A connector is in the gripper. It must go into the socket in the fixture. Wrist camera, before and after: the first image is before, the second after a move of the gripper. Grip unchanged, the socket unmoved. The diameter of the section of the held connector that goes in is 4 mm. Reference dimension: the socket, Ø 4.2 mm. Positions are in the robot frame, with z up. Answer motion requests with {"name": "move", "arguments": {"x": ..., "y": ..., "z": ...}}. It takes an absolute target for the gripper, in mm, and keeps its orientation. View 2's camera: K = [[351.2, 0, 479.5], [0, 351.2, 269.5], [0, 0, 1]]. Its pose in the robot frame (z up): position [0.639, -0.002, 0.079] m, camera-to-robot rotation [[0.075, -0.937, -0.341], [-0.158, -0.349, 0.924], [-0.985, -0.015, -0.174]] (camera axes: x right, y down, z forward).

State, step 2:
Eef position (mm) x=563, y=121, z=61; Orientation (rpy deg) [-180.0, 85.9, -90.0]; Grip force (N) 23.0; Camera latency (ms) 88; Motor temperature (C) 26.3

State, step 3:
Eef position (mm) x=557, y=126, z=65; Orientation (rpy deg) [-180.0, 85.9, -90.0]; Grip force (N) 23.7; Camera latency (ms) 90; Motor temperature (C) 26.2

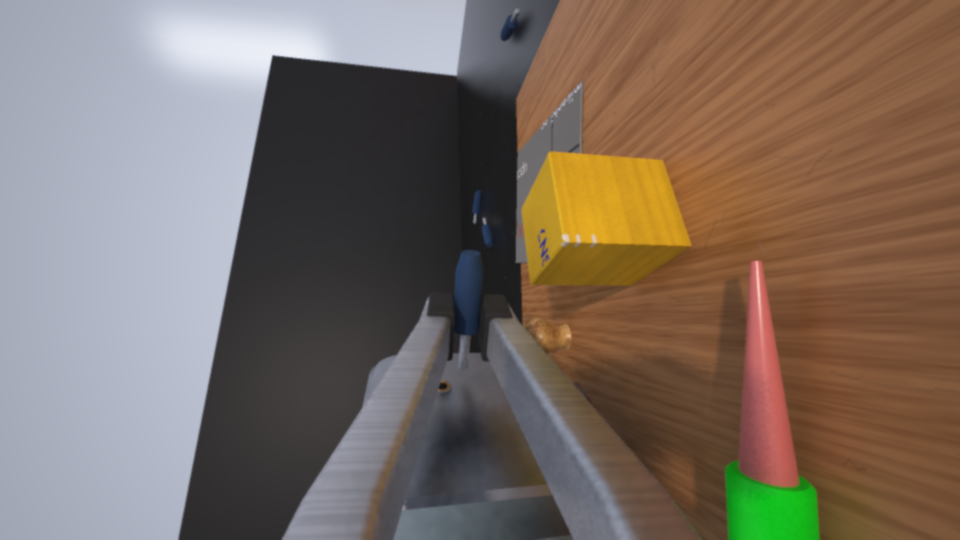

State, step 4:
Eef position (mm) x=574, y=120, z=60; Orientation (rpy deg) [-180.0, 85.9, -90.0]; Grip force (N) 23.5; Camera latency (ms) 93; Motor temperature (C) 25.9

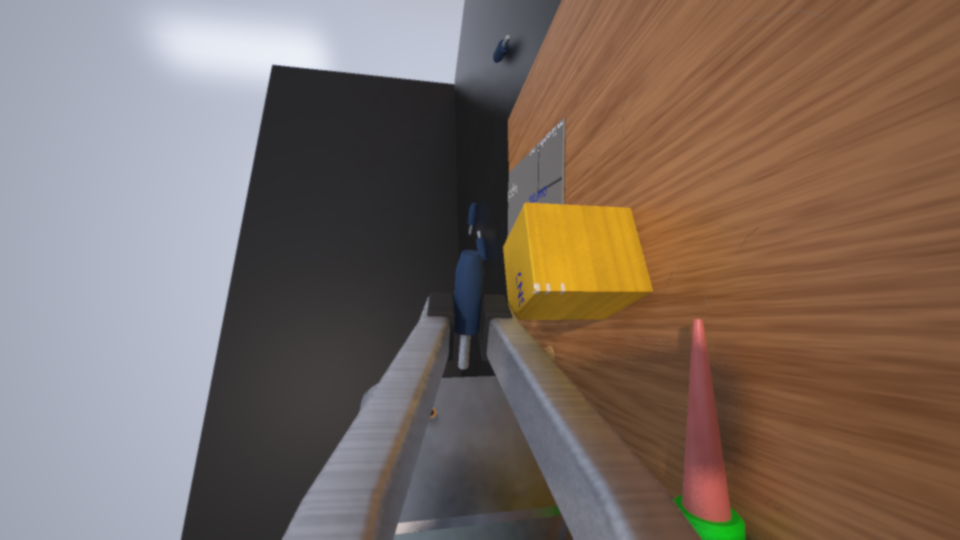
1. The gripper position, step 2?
x=563, y=121, z=61
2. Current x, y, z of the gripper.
x=574, y=120, z=60
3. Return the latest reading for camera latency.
93 ms
